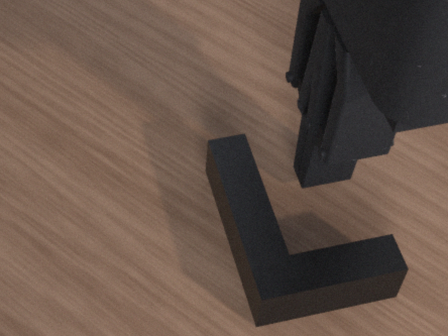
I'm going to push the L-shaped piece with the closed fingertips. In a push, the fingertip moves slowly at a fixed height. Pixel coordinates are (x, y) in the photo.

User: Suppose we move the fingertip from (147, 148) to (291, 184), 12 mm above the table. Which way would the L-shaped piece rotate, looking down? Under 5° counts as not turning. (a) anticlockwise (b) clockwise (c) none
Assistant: b
